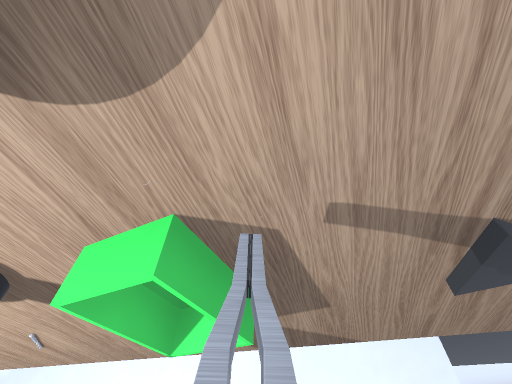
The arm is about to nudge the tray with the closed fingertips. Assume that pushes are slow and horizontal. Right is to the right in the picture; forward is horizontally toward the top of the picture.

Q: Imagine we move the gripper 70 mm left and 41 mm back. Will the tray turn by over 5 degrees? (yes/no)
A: yes

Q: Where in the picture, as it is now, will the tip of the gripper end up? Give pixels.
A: (139, 282)
